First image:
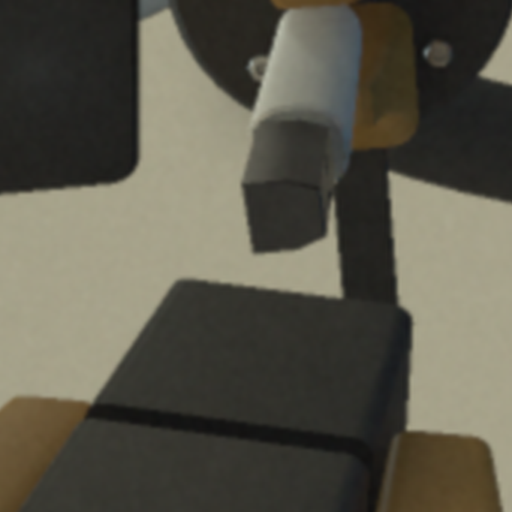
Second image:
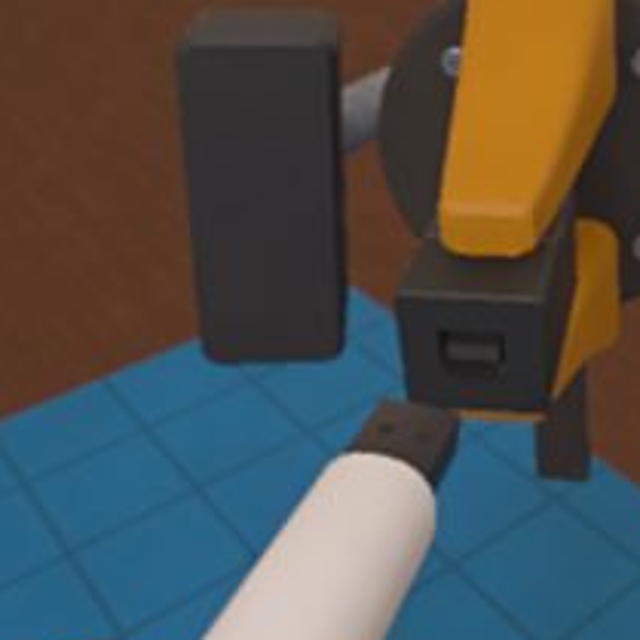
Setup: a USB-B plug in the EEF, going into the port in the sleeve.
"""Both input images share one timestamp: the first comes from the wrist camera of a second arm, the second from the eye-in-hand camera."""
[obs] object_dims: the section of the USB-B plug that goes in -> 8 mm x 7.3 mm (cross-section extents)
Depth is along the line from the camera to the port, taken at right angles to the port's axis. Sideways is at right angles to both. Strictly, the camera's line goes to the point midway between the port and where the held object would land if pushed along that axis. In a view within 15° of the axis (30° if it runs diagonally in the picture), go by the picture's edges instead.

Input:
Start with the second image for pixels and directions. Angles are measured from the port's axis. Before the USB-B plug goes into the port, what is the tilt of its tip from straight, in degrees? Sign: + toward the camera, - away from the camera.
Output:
-9°

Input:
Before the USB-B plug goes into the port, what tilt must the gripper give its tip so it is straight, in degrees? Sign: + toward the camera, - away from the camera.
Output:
+9°

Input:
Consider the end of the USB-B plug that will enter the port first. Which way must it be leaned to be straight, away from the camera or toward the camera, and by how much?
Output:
Toward the camera, 9°

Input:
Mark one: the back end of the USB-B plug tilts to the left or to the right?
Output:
left

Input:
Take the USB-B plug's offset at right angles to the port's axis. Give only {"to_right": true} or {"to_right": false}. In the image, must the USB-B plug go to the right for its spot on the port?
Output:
{"to_right": true}

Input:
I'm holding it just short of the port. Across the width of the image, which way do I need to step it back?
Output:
To the right.

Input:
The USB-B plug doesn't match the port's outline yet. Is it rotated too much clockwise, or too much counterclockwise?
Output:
It's rotated too much clockwise.

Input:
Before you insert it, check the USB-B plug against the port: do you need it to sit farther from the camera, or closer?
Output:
Farther

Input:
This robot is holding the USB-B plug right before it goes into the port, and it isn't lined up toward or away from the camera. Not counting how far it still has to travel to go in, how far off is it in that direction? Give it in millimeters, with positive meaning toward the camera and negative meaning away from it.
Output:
+7 mm

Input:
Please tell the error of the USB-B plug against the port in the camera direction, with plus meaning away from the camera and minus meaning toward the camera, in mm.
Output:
-7 mm
